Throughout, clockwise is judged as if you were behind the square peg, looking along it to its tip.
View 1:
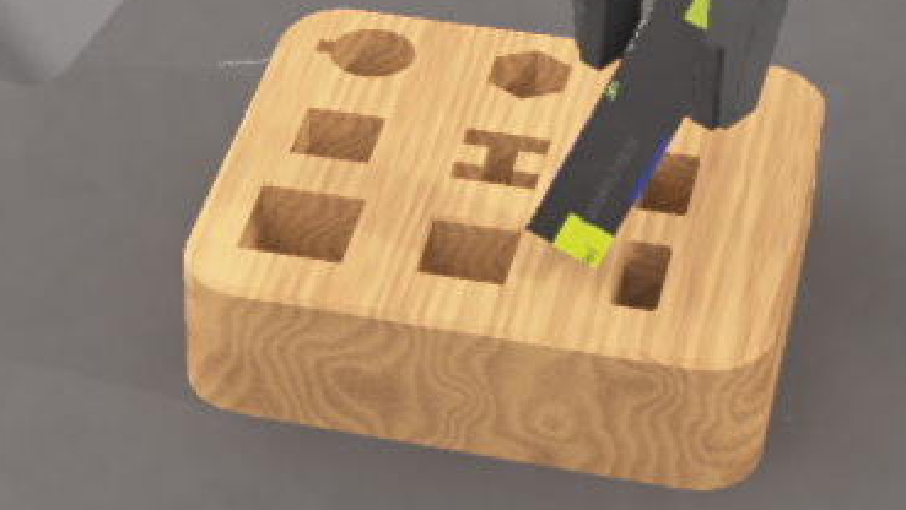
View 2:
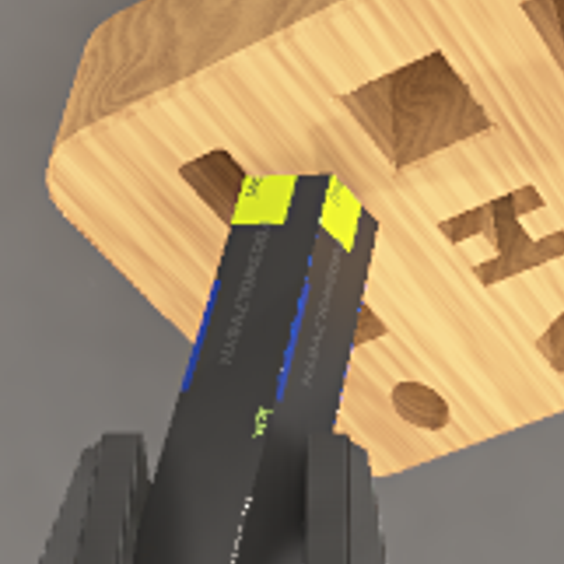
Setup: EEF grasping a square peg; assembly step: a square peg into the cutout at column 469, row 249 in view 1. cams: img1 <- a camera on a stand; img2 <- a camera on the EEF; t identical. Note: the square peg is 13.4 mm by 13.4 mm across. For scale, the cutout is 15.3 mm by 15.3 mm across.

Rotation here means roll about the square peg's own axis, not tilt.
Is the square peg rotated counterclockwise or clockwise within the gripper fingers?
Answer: counterclockwise
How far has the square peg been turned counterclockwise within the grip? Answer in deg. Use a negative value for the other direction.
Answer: +28
